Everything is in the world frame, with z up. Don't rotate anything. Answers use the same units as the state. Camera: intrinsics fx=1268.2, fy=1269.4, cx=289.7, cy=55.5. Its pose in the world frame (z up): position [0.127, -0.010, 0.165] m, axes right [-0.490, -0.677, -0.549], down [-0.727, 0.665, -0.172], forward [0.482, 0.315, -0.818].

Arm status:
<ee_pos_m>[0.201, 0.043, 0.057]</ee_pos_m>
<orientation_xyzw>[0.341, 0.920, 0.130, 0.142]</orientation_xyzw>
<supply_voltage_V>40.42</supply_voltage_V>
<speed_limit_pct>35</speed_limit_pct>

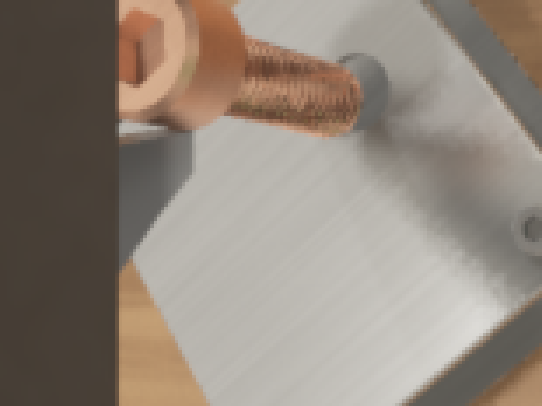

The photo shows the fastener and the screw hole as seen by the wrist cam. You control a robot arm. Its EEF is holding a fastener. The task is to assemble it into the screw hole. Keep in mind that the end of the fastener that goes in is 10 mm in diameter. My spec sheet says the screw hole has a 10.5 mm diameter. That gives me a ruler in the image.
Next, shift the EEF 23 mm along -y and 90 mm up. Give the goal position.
[0.201, 0.020, 0.147]
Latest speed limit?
35%
